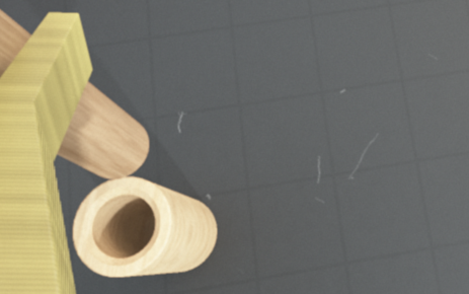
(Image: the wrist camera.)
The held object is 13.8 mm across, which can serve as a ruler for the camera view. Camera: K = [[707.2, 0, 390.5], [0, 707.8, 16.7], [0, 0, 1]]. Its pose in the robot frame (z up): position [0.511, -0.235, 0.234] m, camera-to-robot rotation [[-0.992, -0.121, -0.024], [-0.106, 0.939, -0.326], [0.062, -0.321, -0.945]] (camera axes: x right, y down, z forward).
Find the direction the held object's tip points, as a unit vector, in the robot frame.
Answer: [-0.04, 0.06, -1.00]
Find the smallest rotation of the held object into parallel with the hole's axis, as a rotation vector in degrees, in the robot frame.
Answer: [-4, -3, 0]
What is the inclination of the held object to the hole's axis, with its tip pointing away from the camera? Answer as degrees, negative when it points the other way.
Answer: -3
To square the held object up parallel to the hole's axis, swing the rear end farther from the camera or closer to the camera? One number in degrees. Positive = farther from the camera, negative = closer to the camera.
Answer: -3
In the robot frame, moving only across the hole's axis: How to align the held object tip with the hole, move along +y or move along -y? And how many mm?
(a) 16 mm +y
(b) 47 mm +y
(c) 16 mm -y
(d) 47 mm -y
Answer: a
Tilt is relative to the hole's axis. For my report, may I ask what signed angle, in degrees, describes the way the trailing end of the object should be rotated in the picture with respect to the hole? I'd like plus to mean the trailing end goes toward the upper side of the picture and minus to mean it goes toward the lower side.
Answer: -3°
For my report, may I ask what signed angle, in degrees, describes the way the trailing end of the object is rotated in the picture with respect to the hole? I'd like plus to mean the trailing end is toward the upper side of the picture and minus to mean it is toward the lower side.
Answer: +3°
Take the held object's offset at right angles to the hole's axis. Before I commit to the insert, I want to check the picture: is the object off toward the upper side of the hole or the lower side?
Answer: It's off toward the upper side in the picture.
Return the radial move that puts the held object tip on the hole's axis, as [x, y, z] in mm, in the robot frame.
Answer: [-1.8, 16.1, 0.0]
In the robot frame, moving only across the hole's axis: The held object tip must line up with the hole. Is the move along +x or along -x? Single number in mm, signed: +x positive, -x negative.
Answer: -2
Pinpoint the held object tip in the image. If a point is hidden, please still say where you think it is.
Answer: [120, 149]
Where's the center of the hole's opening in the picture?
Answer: [121, 225]
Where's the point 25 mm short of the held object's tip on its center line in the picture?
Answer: [78, 122]
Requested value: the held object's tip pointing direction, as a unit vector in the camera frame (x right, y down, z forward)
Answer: [-0.03, 0.39, 0.92]
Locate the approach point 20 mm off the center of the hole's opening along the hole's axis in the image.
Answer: [92, 221]
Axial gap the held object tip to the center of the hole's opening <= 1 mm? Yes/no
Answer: no
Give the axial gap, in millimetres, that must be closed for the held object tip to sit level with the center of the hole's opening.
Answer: 8 mm
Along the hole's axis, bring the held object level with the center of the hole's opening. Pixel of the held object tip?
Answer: [130, 154]
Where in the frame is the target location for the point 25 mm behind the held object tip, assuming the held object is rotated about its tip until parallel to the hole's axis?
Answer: [81, 130]
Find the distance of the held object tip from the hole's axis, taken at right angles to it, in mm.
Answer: 16 mm
